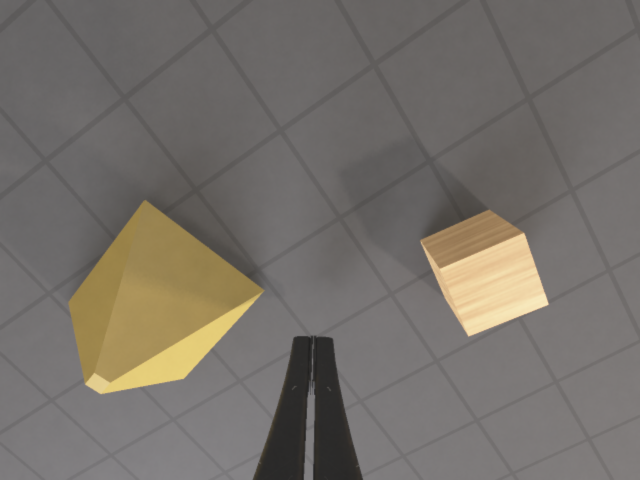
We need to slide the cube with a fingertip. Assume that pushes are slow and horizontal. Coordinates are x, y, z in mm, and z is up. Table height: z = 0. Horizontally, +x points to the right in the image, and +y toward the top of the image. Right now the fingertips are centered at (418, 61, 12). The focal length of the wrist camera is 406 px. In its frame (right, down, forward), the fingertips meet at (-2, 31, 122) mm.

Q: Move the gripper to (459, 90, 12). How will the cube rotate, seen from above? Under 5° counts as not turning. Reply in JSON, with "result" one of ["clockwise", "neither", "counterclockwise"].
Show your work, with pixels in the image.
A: The push goes from (313, 341) to (460, 251).
In the image, it goes mostly right.
The center of mass is at (479, 269).
The push's line passes above the center of mass.
Pushing right, above the center of mass, turns it clockwise.
Answer: {"result": "clockwise"}

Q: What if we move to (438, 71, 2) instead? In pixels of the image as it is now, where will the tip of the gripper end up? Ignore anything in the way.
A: (375, 297)

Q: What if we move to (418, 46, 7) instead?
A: (313, 374)

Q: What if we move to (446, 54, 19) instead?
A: (410, 375)
